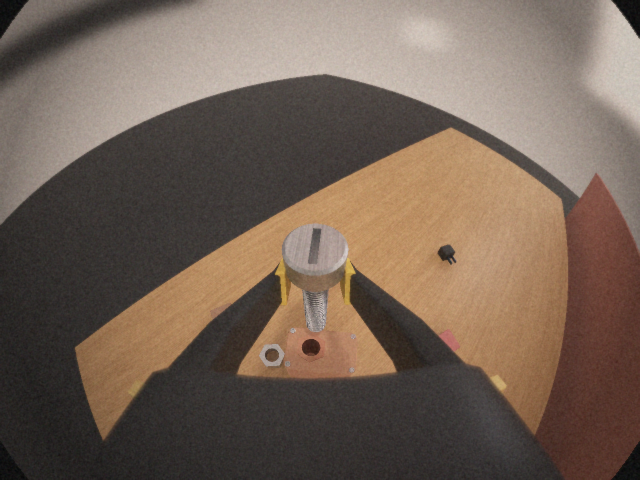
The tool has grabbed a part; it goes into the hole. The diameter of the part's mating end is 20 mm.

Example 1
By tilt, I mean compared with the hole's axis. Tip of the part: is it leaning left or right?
Right.

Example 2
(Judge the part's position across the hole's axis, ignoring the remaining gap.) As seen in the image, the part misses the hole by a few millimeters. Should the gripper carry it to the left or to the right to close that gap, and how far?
To the left, 3.7 mm

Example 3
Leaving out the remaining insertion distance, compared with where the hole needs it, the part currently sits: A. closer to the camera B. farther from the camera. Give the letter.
B

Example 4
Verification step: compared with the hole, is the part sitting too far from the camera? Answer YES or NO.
YES

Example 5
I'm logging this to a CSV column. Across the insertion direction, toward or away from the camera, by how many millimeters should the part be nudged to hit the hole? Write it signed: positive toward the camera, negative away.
15.2
